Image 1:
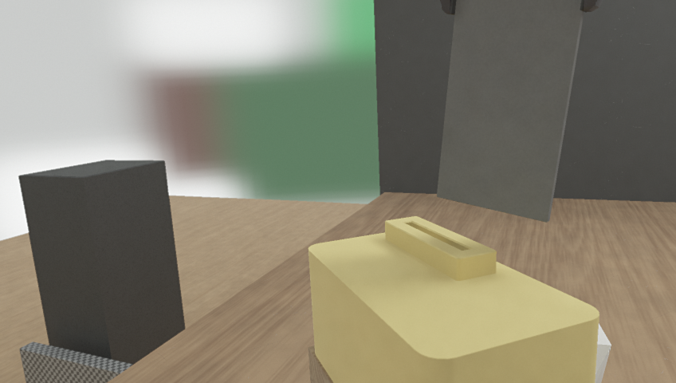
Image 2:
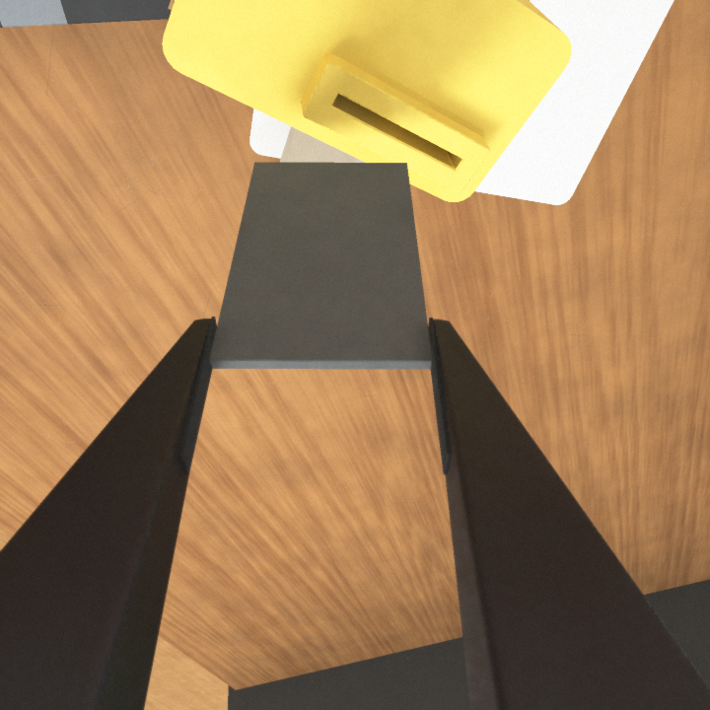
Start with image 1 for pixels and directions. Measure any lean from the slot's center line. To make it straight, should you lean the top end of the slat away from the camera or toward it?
away
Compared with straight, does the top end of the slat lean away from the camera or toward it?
toward
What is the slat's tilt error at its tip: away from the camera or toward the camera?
The tip is off by 2° away from the camera.
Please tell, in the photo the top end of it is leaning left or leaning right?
right
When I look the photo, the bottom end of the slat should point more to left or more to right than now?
right
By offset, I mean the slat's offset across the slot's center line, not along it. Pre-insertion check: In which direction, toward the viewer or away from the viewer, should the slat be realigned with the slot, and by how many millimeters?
Away from the viewer, 7.2 mm
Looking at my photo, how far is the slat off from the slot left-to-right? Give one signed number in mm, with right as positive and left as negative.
+20.9 mm
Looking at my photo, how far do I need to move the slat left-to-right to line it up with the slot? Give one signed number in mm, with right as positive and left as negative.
-20.9 mm
